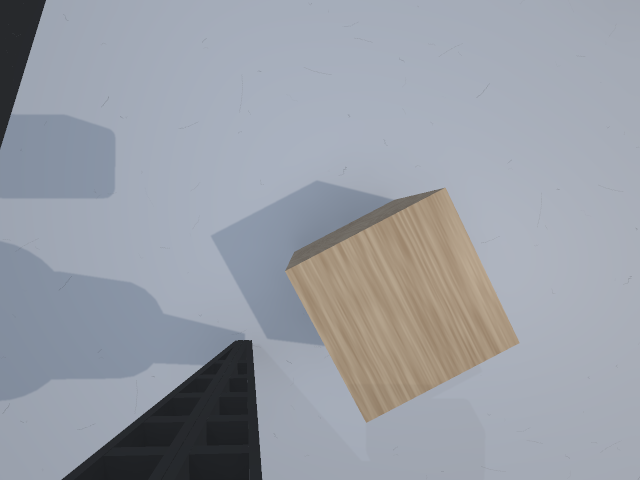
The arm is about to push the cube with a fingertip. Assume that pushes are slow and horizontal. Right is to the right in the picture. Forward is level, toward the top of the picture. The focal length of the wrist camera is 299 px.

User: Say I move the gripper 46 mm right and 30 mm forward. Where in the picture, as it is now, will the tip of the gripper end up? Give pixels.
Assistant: [340, 295]

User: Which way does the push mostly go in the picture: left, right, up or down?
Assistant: right

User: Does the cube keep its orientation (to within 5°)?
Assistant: Yes.
